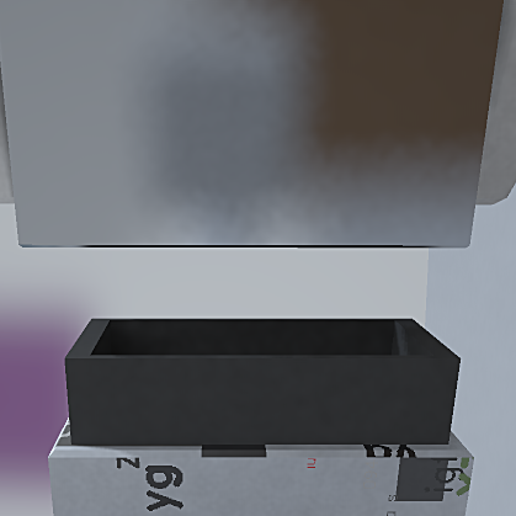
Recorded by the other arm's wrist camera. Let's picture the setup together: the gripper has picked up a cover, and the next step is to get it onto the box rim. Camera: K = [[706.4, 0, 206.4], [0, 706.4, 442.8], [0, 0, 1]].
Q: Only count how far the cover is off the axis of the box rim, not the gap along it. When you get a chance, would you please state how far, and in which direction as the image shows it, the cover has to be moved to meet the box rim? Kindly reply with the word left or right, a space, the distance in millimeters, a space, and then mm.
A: right 2.2 mm
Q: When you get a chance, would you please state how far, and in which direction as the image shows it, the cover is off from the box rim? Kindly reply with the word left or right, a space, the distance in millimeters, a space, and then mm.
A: left 2.2 mm
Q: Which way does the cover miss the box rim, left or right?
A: left
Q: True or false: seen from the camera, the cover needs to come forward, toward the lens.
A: True
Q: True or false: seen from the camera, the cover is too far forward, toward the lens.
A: False
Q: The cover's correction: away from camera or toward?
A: Toward the camera.
